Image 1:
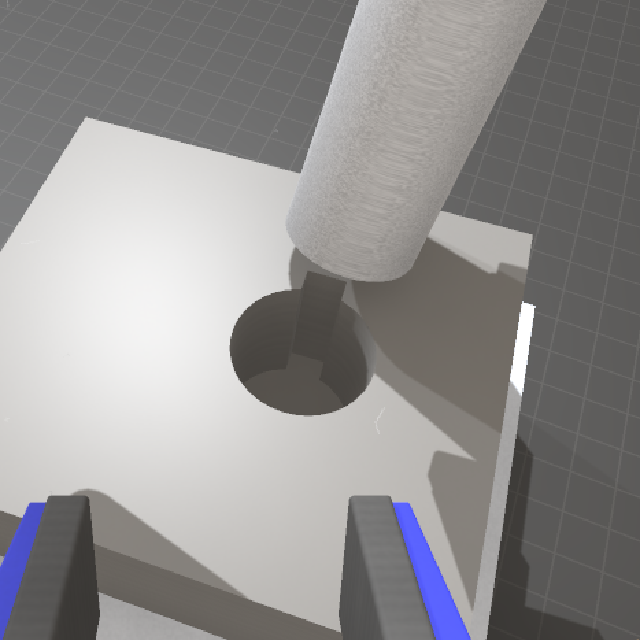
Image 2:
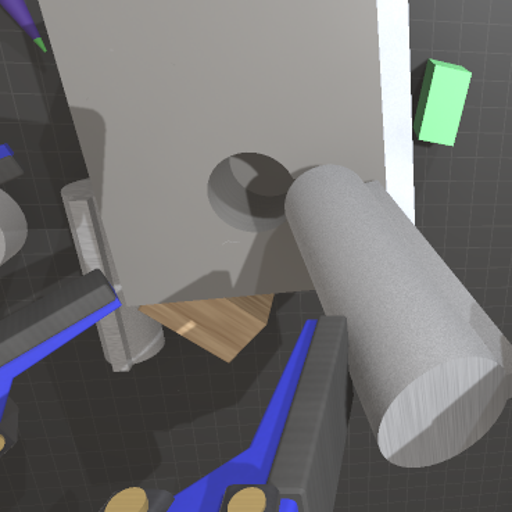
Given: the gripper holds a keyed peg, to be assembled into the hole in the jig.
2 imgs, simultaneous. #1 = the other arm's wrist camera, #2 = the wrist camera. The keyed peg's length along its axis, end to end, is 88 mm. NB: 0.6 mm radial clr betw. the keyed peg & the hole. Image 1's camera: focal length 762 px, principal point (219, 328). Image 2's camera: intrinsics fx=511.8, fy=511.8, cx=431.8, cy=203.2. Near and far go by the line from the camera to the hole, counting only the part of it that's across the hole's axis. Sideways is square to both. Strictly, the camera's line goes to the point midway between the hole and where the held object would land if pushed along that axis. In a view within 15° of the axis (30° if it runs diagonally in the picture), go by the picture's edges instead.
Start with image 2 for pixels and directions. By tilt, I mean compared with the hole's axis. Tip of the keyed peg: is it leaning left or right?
Left.
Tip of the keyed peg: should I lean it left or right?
Right.
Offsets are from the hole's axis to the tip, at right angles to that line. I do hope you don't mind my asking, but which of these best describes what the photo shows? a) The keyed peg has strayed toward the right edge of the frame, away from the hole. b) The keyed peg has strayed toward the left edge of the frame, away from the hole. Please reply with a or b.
a
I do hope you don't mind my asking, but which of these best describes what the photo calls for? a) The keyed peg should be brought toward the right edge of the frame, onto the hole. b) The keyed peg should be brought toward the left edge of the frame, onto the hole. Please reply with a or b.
b
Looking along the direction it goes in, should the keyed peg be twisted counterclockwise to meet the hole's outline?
No.
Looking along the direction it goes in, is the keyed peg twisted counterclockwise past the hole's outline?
Yes.
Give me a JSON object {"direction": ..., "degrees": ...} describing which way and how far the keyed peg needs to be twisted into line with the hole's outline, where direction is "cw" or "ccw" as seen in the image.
{"direction": "cw", "degrees": 5}
